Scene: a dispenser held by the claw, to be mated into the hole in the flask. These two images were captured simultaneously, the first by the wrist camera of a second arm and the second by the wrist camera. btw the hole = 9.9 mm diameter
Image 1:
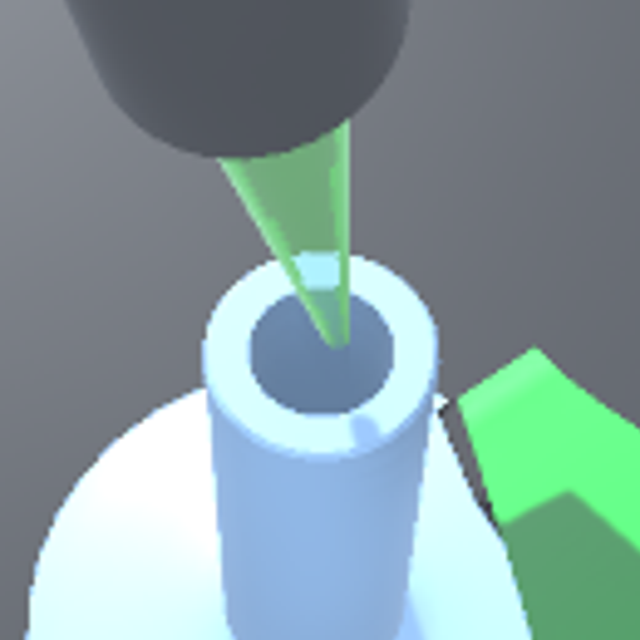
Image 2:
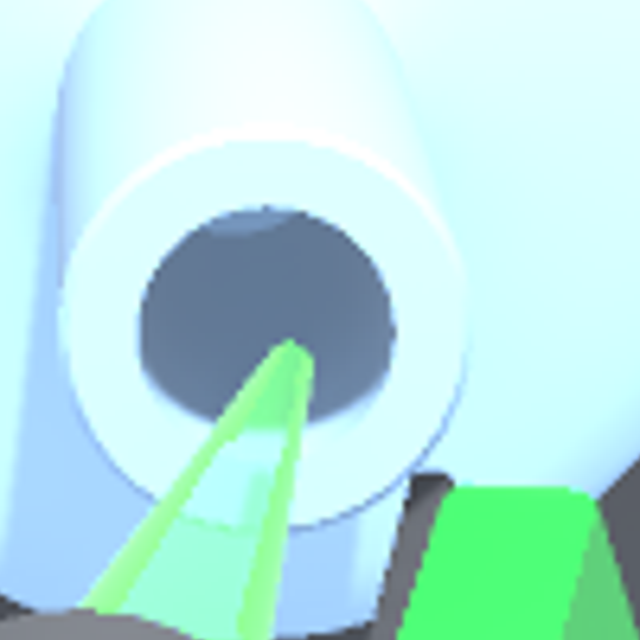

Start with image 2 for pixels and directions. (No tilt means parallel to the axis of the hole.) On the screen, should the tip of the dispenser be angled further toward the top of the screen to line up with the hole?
No
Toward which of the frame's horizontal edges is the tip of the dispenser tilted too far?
Toward the top edge
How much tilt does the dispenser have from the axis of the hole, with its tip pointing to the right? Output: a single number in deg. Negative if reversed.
10
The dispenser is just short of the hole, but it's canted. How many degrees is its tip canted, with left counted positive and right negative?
-10°
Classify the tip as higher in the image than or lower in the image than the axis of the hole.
lower
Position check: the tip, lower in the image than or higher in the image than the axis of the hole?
lower
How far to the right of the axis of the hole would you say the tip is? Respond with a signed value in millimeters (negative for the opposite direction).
1
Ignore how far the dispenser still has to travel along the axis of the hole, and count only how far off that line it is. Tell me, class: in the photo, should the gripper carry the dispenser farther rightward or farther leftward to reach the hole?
It should carry it farther leftward.
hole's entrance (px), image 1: [321, 351]
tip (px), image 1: [336, 334]
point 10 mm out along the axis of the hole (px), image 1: [323, 271]
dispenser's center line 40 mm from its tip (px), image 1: [256, 43]
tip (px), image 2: [289, 366]
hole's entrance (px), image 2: [266, 335]
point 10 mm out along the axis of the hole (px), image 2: [275, 396]
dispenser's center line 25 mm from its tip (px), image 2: [186, 610]
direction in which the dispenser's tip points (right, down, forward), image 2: [0.16, -0.46, 0.87]
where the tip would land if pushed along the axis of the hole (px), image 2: [287, 350]
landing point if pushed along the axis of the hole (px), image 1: [336, 354]
